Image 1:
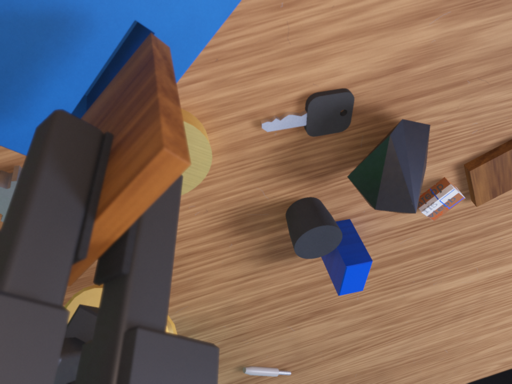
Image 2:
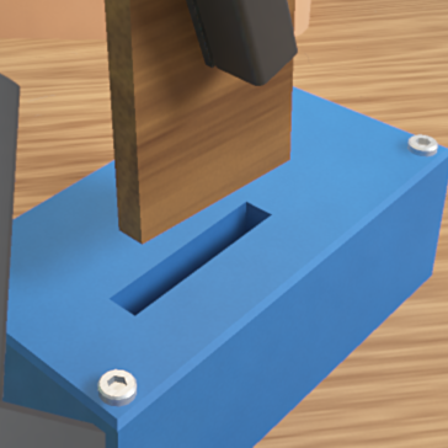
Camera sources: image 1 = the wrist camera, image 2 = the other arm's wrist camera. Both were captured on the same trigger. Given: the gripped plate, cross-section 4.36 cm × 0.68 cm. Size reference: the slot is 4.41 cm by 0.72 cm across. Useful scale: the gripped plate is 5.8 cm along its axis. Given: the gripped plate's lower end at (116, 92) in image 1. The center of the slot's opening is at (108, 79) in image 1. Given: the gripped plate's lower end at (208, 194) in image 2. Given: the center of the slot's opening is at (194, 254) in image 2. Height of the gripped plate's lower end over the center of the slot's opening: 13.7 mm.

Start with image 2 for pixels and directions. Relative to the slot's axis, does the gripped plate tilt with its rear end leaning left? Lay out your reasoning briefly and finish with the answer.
Leading end at (208, 194)
20 mm back along its center line: (207, 108)
If it were straight, that would be at (210, 111)
The difference has a component of 3.2 px left
At about 5.12 px/mm, that's 3.2 / 5.12 = 0.6 mm
Its rear end leans asin(0.6 / 20) = 2° that way, so its leading end points right
Answer: Yes
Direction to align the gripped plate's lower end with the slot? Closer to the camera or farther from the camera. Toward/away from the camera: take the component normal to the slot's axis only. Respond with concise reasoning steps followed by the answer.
Image 2: leading end at (208, 194), slot at (194, 254)
Image 1: leading end at (116, 92), slot at (108, 79)
Let g be the gap along the axis, d the offset away from image 2's camera, and s the offset to the right in image 2
s ≈ 2.6 mm
In image 2 it looks 12.3 mm out along the axis: 0.77 g + 0.64 d - 0.01 s = 12.3
In image 1 it looks 3.9 mm out along the axis: 0.49 g - 0.86 d - 0.13 s = 3.9
Solving: g = 13.6 mm, d = 2.8 mm
Answer: Closer
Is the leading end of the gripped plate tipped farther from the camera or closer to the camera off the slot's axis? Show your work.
If it were straight, the gripped plate would be seen about 54° from end-on
It's seen about 57° from end-on
Its rear end leans 57 - 54 = 3° farther from the camera, so its leading end points closer to the camera
Answer: Closer
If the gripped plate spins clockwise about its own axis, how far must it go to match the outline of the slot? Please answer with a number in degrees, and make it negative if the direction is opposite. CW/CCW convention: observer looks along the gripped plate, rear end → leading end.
-4
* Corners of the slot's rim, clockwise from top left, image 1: (134, 19), (155, 33), (85, 130), (65, 121)
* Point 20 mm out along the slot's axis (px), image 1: (109, 112)
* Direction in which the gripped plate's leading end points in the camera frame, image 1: [-0.22, -0.64, 0.73]
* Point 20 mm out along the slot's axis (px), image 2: (196, 176)
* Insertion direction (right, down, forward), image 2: [0.04, 0.87, 0.49]
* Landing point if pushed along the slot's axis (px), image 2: (207, 246)
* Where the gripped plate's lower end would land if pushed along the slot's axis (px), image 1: (115, 71)
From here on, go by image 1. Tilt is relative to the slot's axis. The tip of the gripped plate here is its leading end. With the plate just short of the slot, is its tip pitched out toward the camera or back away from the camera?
Back away from the camera
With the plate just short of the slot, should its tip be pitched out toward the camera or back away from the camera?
Out toward the camera
